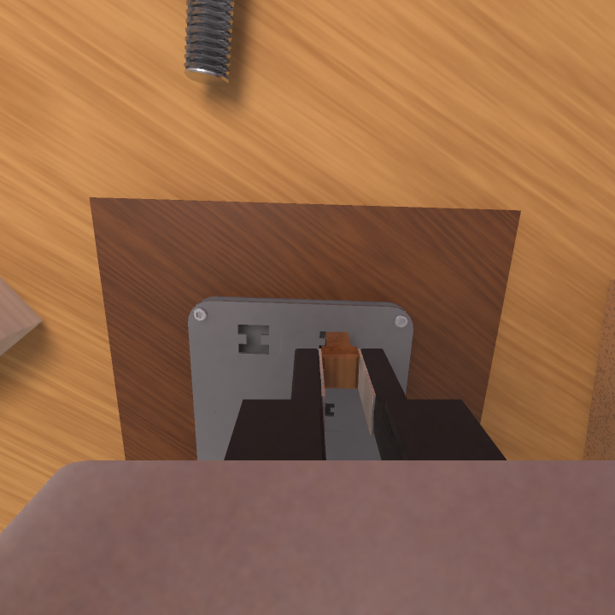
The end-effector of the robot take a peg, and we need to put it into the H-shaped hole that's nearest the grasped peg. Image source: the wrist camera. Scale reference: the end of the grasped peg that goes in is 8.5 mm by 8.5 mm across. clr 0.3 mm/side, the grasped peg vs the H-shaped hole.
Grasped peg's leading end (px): (336, 342)
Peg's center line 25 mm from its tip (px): (339, 369)
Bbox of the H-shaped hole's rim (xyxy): [319, 331, 342, 352]
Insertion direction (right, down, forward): [0.02, -0.28, 0.96]
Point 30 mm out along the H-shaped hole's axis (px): (334, 376)
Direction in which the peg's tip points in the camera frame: [0.04, -0.26, 0.96]
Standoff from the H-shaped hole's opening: 5.9 mm
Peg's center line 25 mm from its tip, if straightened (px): (341, 371)
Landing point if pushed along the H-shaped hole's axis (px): (335, 336)
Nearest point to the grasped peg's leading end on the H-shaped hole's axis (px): (331, 347)
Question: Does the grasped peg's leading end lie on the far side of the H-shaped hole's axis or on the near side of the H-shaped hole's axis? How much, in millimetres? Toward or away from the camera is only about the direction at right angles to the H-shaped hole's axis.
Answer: Near side, 2.1 mm
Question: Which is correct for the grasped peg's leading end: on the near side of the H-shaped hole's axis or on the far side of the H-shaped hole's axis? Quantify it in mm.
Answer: Near side, 2.1 mm
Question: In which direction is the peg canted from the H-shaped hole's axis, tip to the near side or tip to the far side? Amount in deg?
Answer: Far side, 1 deg
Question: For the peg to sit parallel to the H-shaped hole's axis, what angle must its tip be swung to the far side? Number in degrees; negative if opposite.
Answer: -1
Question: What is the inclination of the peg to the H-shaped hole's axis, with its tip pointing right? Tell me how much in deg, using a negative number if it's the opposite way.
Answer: 1
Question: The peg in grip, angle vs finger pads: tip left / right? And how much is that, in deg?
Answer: Right, 2 deg
